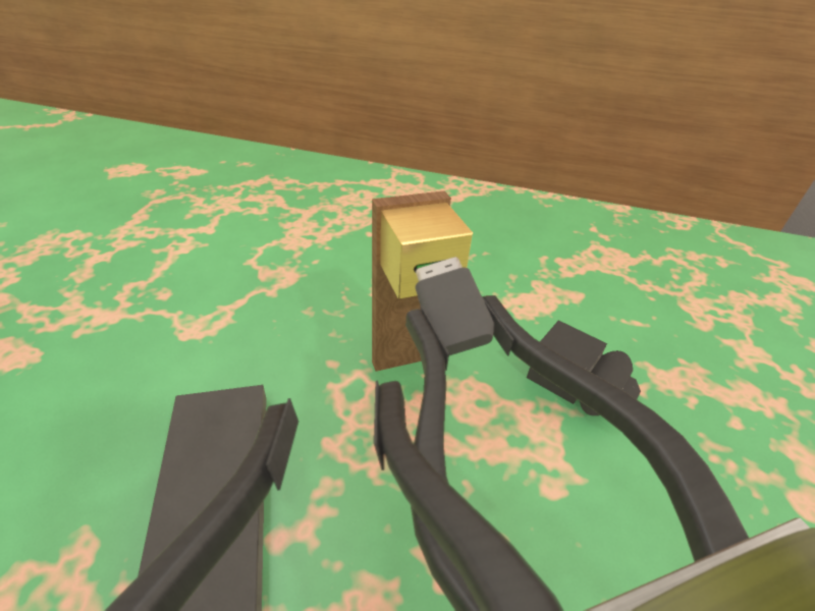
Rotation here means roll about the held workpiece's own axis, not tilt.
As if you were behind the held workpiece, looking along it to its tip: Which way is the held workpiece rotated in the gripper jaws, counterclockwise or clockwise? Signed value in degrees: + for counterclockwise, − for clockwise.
18
